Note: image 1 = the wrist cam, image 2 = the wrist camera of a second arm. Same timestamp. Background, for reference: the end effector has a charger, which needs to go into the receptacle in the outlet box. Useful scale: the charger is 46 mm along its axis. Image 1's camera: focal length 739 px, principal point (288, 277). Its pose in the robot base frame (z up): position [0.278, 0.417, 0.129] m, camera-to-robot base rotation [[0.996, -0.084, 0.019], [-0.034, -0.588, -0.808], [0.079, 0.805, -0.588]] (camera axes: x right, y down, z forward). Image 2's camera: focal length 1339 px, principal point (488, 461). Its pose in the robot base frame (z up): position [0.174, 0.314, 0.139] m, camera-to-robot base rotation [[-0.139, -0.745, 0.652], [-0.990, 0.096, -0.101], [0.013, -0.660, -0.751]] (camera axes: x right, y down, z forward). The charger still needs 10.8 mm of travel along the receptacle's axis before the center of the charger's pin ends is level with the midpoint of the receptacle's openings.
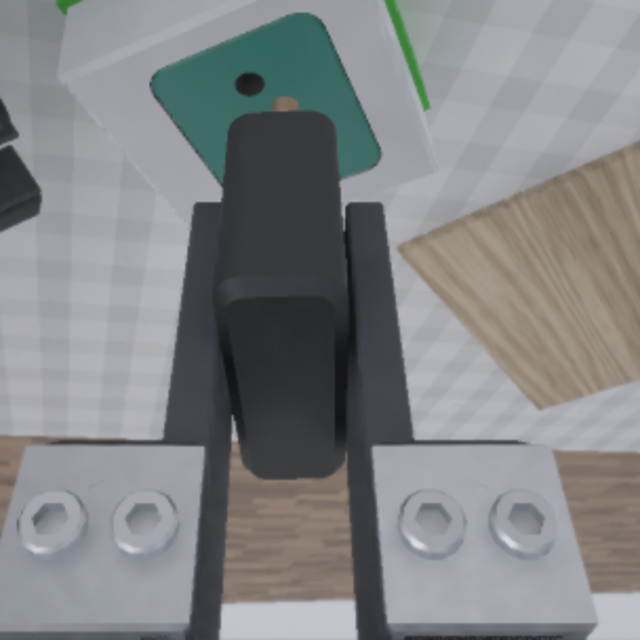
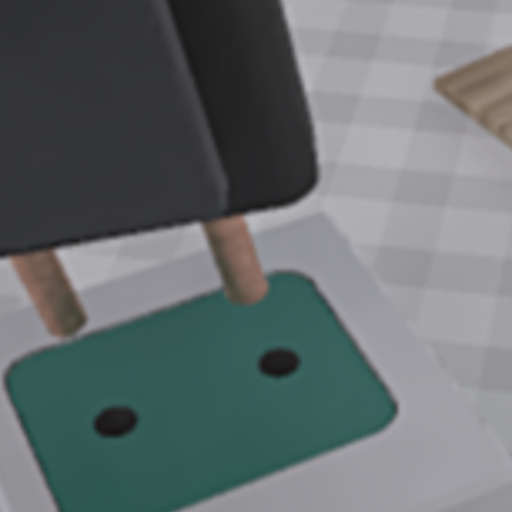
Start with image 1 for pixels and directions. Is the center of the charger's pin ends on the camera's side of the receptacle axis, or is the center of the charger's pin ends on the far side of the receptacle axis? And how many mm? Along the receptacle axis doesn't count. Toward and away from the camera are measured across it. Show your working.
Image 1: tip at (287, 157), receptacle at (273, 124)
Image 2: tip at (158, 309), receptacle at (198, 391)
Let g be the gap along the axis, d the offset away from image 1's camera, and s the offset to the right in image 1
s ≈ 1.8 mm
In image 1 it looks 5.4 mm out along the axis: 0.67 g + 0.74 d - 0.01 s = 5.4
In image 2 it looks -2.3 mm across the axis (right is positive): 0.99 d + 0.11 s = -2.3
Solving: g = 10.9 mm, d = -2.5 mm
Answer: camera's side, 2.5 mm

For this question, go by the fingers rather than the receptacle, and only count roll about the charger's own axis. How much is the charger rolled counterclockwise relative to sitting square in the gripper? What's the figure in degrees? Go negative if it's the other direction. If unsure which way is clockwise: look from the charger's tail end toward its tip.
3

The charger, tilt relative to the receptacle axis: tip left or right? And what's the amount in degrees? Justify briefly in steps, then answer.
Tip at (287, 157)
30 mm back along its center line: (287, 297)
If it were straight, that would be at (305, 313)
The difference has a component of 15.7 px left
At about 7.44 px/mm, that's 15.7 / 7.44 = 2.1 mm
Its tail end leans asin(2.1 / 30) = 4° that way, so its tip points right
Answer: right, 4 deg

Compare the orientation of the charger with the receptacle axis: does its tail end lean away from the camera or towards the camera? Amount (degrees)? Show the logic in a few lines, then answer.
If it were straight, the charger would be seen about 45° from end-on
It's seen about 38° from end-on
Its tail end leans 45 - 38 = 7° towards the camera, so its tip points away from the camera
Answer: towards, 7 deg

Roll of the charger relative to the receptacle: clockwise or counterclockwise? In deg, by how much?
clockwise, 21 deg

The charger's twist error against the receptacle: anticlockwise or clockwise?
The twist error is clockwise.
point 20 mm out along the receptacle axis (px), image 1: (282, 212)
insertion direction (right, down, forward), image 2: [-0.01, 0.66, 0.75]
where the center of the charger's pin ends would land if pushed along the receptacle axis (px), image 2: (175, 382)
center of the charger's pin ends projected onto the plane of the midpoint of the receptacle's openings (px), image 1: (282, 111)
